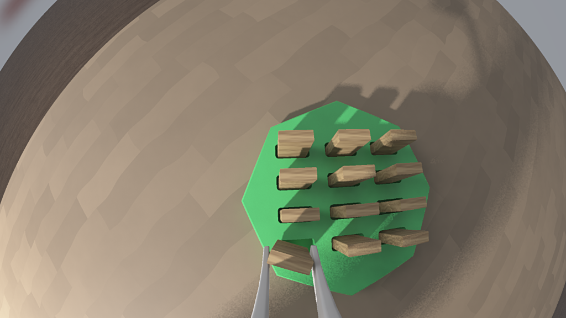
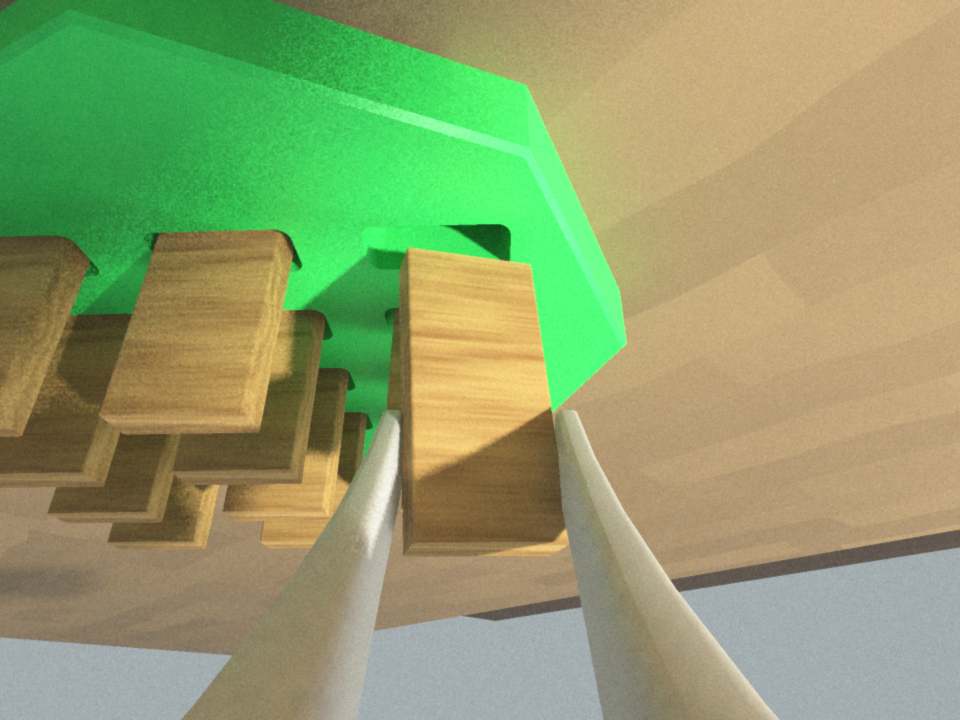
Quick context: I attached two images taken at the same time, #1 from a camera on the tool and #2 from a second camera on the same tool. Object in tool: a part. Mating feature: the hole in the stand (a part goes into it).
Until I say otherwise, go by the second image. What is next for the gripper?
Tilt the part's back end 4 degrees left, pivoting on its leading end. Roll it 19 degrees counterclockwise, as seen from its back end. Shift the part 5.9 mm left. Then push it straight in.
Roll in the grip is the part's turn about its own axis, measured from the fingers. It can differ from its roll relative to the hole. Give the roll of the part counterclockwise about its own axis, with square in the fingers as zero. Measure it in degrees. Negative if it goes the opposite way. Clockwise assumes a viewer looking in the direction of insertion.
-17
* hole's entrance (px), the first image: [297, 247]
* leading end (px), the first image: [290, 248]
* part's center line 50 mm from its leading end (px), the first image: [290, 260]
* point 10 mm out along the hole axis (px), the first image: [298, 249]
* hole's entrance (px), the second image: [437, 247]
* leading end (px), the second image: [465, 270]
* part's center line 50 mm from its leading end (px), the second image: [483, 502]
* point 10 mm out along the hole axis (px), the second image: [436, 285]
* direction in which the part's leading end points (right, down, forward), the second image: [-0.07, -0.86, 0.50]
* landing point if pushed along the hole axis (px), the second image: [465, 247]
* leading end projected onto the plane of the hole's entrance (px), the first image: [290, 247]
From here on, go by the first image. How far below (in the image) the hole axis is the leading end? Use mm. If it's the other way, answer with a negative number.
0.2
